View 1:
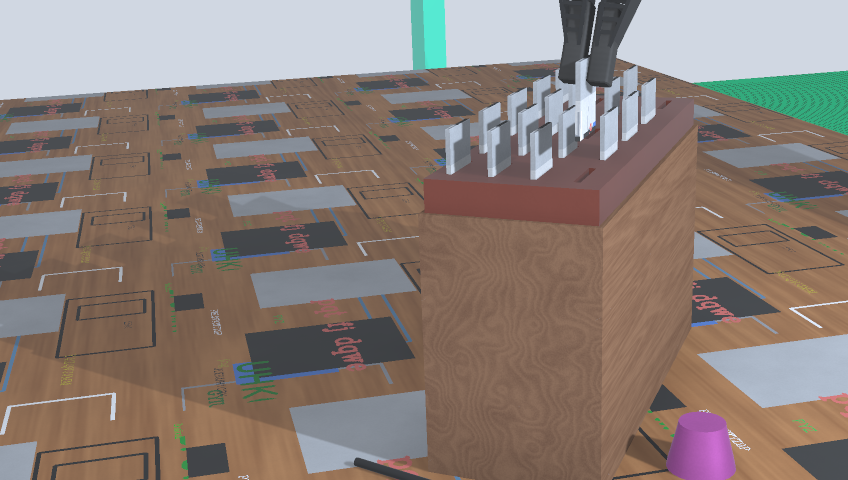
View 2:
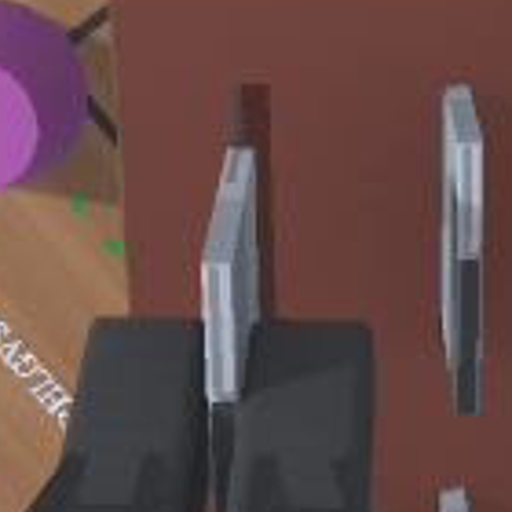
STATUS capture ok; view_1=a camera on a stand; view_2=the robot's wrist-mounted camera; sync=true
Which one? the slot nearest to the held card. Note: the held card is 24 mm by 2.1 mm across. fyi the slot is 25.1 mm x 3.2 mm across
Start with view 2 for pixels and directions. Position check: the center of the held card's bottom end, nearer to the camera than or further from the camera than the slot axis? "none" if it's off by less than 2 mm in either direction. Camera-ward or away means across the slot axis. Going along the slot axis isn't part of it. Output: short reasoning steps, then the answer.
View 2: leading end at (246, 281), slot at (255, 218)
View 1: leading end at (585, 135), slot at (584, 175)
Let g be the gap along the axis, d the offset away from view 2's camera, and s the offset to the right in view 2
s ≈ 0.0 mm
In view 2 it looks 5.4 mm out along the axis: 0.29 g + 0.96 d = 5.4
In view 1 it looks 16.3 mm out along the axis: 0.97 g + 0.22 d + 0.1 s = 16.3
Solving: g = 16.7 mm, d = 0.6 mm
Answer: none

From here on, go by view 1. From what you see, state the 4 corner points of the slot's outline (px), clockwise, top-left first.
(572, 182), (588, 167), (596, 168), (580, 182)

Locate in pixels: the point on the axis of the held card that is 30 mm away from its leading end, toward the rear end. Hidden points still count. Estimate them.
(586, 62)

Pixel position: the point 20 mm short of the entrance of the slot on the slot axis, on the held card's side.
(585, 127)

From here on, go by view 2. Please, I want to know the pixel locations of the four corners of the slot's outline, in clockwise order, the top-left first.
(233, 83), (268, 83), (277, 344), (243, 345)

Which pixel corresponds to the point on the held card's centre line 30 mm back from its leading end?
(225, 417)

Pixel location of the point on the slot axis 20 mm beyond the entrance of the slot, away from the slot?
(245, 288)

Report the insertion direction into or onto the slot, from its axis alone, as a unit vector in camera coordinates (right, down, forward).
[-0.06, -0.41, 0.91]

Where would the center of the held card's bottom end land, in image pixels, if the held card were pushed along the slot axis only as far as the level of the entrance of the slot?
(255, 223)

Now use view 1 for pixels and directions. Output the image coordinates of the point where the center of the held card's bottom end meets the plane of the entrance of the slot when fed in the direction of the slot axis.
(585, 174)
